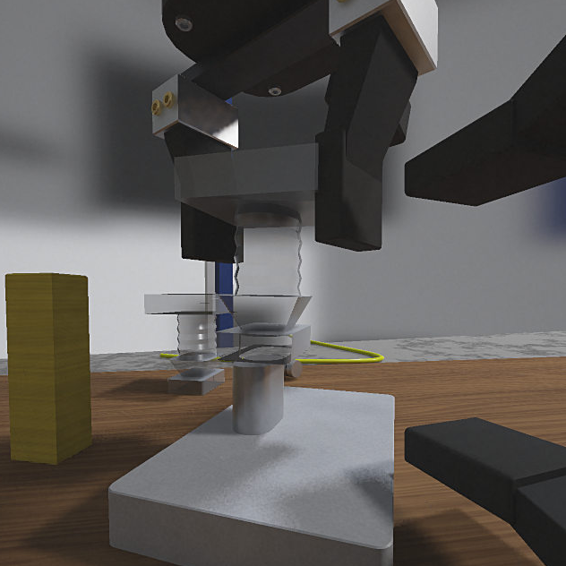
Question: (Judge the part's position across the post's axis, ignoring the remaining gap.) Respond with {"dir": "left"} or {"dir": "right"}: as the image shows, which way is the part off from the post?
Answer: {"dir": "right"}
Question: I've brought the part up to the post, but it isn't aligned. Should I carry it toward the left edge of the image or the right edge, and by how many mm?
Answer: The left edge, 3.1 mm
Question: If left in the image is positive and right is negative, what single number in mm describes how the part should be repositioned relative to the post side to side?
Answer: +3.1 mm
